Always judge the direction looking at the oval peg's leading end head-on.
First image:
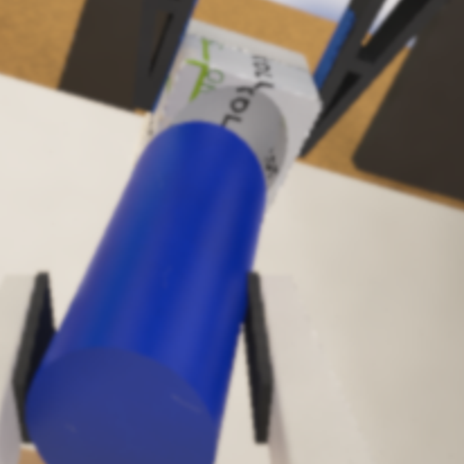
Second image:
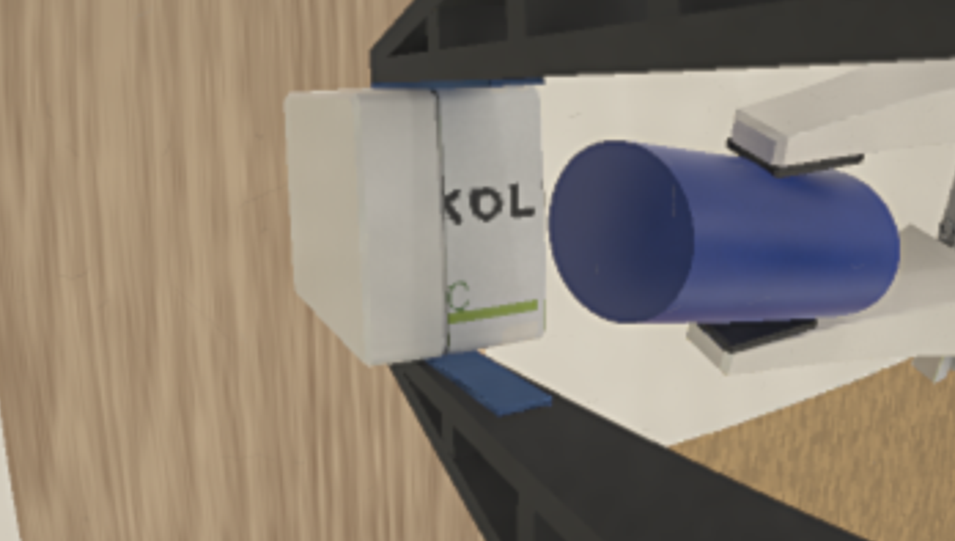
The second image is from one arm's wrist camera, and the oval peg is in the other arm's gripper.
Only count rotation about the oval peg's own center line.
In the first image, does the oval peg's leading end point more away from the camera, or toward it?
Away
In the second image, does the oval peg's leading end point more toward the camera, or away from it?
Toward
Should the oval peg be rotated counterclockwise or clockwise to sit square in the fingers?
Clockwise
